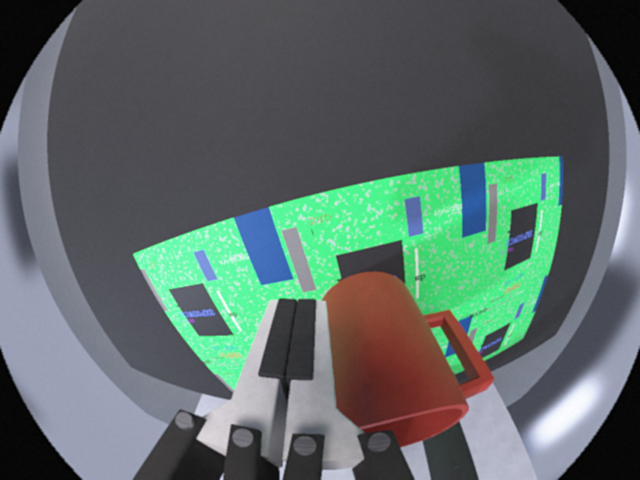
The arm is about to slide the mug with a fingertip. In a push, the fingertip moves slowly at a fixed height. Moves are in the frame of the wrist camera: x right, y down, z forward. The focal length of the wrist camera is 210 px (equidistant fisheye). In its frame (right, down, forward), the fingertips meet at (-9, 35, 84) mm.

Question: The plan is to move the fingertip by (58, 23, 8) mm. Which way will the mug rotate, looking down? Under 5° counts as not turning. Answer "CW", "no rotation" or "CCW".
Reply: CW

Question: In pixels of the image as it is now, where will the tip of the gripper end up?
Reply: (413, 349)

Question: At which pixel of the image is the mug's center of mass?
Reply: (385, 354)
